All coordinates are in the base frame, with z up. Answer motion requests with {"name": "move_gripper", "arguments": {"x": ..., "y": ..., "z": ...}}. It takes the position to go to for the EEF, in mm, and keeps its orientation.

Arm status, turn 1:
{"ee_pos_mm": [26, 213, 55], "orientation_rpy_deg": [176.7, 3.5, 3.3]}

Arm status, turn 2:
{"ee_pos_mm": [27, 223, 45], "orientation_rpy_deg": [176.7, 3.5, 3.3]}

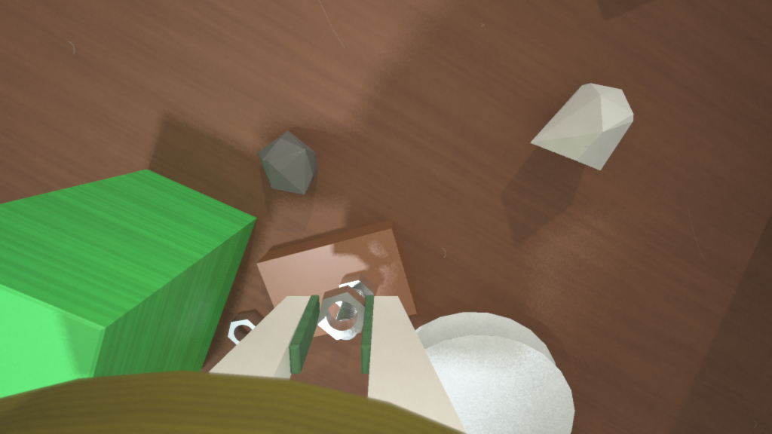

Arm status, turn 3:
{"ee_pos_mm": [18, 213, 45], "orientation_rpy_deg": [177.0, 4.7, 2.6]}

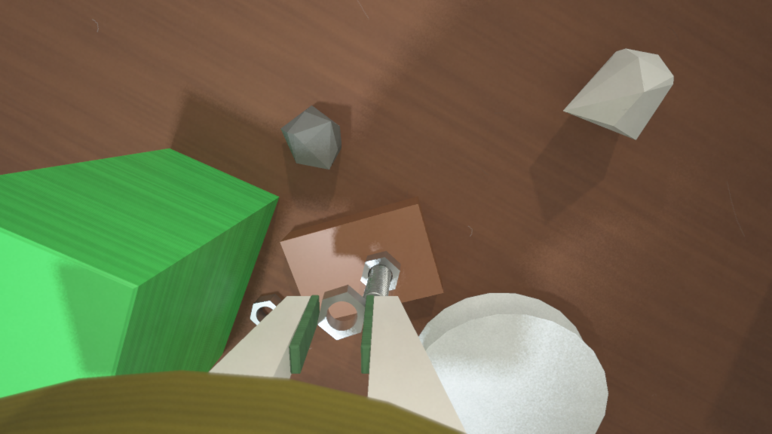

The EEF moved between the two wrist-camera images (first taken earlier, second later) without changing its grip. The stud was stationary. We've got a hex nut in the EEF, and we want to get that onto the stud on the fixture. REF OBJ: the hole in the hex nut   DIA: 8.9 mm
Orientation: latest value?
[177.0, 4.7, 2.6]
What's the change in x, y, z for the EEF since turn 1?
[-8, 0, -10]
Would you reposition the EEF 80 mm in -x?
{"name": "move_gripper", "arguments": {"x": -62, "y": 213, "z": 45}}
